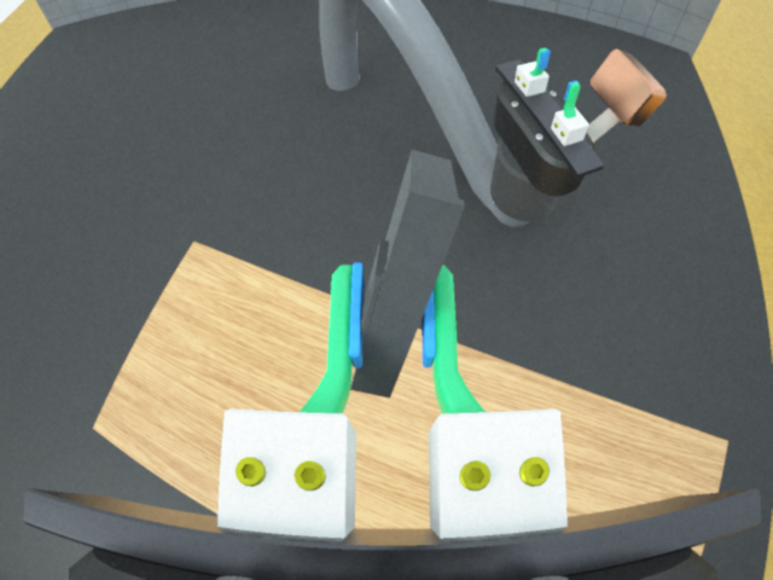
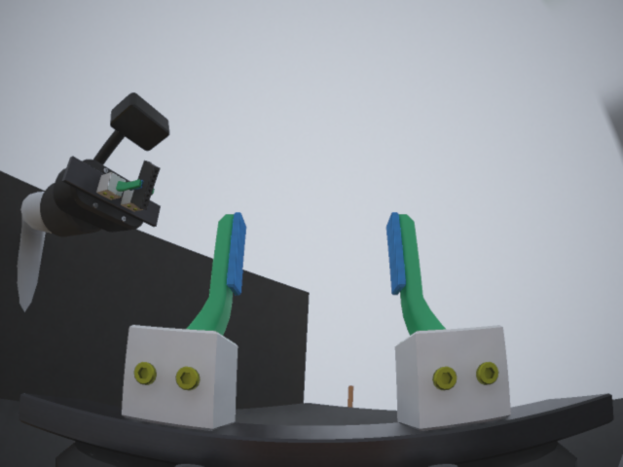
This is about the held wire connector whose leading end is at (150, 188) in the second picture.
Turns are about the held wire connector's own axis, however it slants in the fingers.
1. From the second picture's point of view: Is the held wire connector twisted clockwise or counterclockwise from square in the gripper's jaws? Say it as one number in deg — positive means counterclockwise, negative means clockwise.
14.4
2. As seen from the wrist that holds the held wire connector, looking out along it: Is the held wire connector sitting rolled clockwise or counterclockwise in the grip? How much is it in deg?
14.4° clockwise
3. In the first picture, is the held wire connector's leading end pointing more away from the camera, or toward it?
away
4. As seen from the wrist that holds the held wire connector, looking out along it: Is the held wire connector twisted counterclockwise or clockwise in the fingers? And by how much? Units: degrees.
14.4° clockwise
